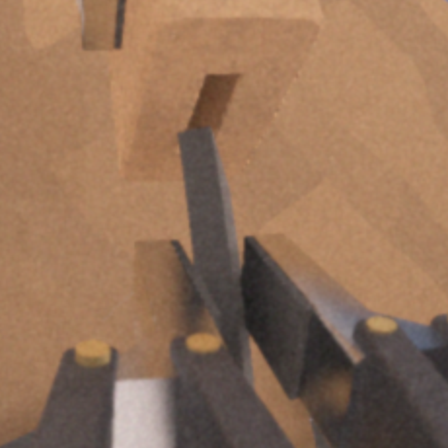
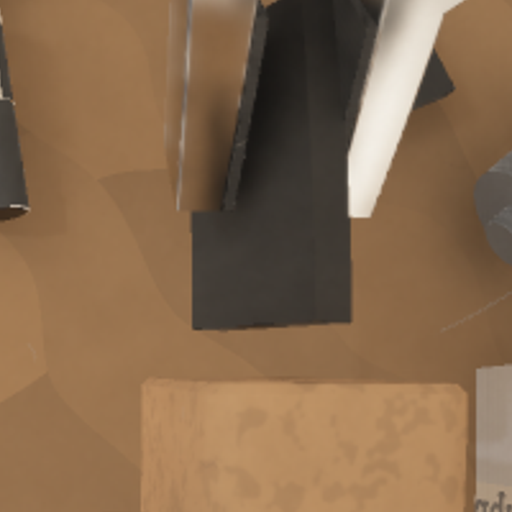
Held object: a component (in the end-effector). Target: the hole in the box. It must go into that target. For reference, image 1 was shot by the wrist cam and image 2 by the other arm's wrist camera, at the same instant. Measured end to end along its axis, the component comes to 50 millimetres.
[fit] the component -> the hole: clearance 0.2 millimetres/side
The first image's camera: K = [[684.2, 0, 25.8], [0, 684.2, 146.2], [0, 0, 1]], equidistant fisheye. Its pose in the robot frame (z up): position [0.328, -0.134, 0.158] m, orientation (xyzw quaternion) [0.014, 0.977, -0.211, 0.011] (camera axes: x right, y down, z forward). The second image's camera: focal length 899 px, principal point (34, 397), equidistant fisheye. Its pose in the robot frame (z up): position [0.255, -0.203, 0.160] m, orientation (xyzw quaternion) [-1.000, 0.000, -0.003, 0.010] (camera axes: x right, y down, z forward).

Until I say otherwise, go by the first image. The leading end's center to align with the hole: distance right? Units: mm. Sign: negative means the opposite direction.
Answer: 1.6
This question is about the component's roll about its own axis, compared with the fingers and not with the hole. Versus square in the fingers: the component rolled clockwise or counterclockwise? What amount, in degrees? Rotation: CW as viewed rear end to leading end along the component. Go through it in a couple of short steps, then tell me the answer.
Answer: Across its leading end, its midline runs from (191, 166) to (221, 160)
Square in the fingers, that would run from (191, 163) to (221, 162)
So it's rolled about 20° counterclockwise
Final answer: Counterclockwise, 20°
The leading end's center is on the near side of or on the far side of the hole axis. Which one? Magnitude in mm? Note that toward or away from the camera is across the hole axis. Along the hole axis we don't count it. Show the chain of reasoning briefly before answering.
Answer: The first image: leading end at (206, 163), hole at (206, 118)
The second image: leading end at (265, 326), hole at (273, 379)
Let g be the gap along the axis, d the offset away from the first image's camera, and s the offset to the right in the first image
s ≈ -1.6 mm
In the first image it looks 9.5 mm out along the axis: 0.88 g + 0.47 d = 9.5
In the second image it looks 8.2 mm out along the axis: 1.0 g + 0.01 d - 0.01 s = 8.2
Solving: g = 8.1 mm, d = 5.0 mm
Final answer: Far side, 5.0 mm
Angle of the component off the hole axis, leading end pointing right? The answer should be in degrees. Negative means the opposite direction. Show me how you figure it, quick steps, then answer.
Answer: Leading end at (206, 163)
30 mm back along its center line: (223, 297)
If it were straight, that would be at (223, 297)
The difference has a component of 0.0 px left
At about 4.94 px/mm, that's 0.0 / 4.94 = 0.0 mm
Its rear end leans asin(0.0 / 30) = 0° that way
Final answer: 0
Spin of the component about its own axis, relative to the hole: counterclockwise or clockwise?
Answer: Counterclockwise
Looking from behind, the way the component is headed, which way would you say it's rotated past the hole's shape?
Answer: Counterclockwise.
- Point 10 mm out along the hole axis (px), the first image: (213, 160)
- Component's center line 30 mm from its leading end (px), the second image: (261, 139)
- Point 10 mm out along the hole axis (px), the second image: (272, 313)
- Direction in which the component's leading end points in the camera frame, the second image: [0.00, 1.00, 0.03]
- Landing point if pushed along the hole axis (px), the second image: (265, 379)
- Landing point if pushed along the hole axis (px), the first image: (201, 130)
